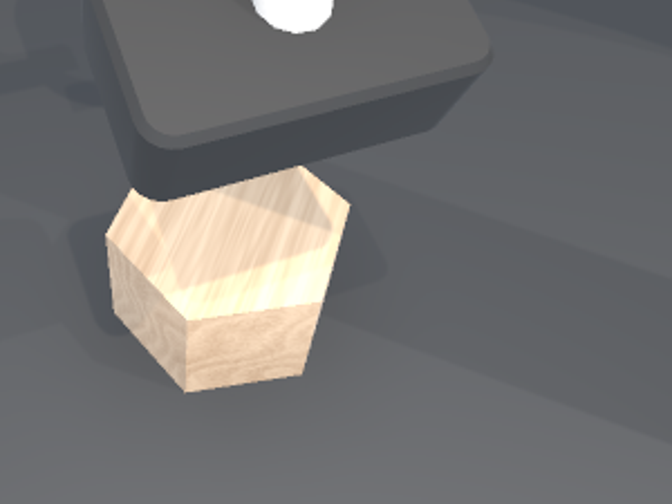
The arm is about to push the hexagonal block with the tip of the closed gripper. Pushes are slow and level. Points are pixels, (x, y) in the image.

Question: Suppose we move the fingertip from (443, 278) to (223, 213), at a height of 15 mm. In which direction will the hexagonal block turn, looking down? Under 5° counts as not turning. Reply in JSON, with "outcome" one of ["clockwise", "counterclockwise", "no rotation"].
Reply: {"outcome": "counterclockwise"}
